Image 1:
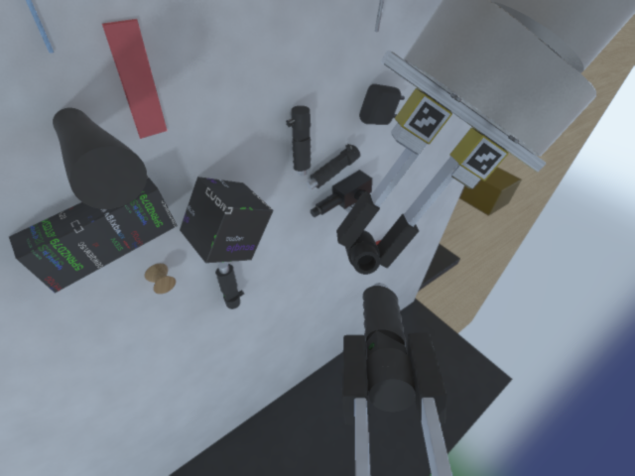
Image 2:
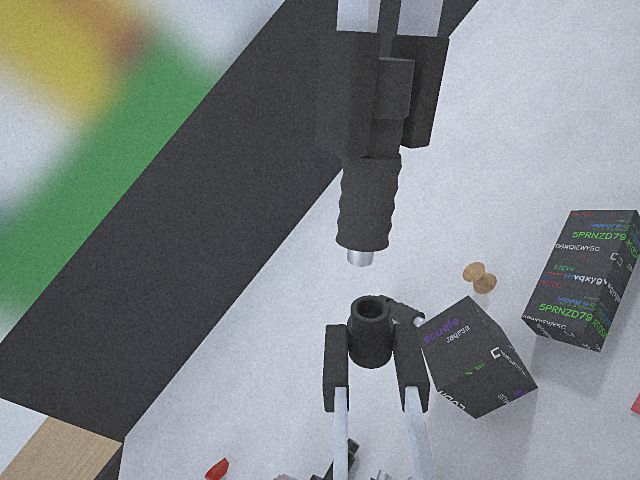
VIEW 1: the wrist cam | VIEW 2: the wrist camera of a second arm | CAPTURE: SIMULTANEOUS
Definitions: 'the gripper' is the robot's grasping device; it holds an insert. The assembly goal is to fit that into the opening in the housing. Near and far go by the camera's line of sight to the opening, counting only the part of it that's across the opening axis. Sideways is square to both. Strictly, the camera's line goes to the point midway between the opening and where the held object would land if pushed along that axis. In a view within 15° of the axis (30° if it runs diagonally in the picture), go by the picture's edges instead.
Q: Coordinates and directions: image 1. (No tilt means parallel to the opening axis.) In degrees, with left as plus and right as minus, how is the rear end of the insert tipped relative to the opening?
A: +8°
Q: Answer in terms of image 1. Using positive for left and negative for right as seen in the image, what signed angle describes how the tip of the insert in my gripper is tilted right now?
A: -8°
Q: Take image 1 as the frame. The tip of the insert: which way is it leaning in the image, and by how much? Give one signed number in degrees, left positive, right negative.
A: -8°
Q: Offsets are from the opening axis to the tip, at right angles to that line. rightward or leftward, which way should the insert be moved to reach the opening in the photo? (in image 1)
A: leftward
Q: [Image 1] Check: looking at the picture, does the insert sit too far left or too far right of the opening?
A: Too far right
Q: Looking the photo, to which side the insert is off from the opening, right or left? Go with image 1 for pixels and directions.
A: Right
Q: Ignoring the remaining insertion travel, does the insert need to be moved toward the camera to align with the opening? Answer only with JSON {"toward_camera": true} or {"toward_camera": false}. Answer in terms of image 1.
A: {"toward_camera": true}
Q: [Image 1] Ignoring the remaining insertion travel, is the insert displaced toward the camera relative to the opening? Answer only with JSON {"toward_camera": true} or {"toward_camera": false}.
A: {"toward_camera": false}
